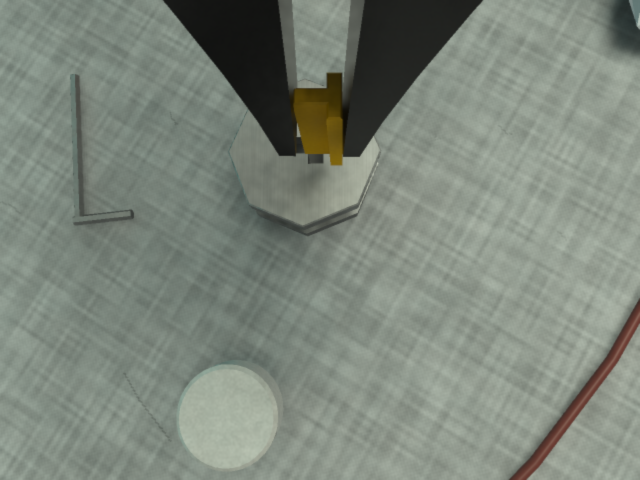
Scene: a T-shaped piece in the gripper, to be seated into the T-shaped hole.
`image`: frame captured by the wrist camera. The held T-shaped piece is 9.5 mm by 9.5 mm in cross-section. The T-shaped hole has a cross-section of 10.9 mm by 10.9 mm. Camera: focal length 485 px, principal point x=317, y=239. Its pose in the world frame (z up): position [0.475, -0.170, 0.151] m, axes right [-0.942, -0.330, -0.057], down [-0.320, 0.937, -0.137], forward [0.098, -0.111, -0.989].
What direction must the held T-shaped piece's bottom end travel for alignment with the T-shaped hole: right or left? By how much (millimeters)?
Left, 5.0 mm

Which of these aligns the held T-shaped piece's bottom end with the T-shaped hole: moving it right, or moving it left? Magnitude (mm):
Left, 5.0 mm
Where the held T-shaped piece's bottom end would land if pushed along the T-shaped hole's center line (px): x=326, y=162

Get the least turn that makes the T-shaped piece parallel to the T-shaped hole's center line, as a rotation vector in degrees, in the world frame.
[0, 0, 0]
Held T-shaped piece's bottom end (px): x=323, y=147

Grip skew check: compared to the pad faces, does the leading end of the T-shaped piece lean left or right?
Right

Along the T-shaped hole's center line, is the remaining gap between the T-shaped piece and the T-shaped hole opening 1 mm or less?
No

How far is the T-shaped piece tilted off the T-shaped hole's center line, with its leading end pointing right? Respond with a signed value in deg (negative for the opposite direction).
0

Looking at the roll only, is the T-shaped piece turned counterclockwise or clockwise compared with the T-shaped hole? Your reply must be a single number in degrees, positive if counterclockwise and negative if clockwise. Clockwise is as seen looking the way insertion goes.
0

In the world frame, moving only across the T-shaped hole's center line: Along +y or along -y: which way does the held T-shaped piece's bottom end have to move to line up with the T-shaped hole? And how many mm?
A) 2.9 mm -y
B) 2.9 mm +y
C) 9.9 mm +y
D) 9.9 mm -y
A
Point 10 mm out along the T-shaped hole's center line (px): x=301, y=132

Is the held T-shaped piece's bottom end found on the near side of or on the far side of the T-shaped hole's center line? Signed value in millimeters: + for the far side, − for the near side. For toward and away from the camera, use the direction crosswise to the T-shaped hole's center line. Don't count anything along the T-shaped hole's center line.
-6.3
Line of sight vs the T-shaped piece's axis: 19°
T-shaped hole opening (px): x=304, y=145
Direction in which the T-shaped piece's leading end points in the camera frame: [0.05, 0.13, 0.99]

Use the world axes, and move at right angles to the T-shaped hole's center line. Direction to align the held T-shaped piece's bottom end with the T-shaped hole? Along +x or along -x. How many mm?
+x, 7.5 mm

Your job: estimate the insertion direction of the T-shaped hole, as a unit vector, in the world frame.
[0.00, 0.00, -1.00]

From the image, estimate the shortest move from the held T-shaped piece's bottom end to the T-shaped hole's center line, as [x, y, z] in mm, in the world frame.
[7.5, -2.9, 0.0]
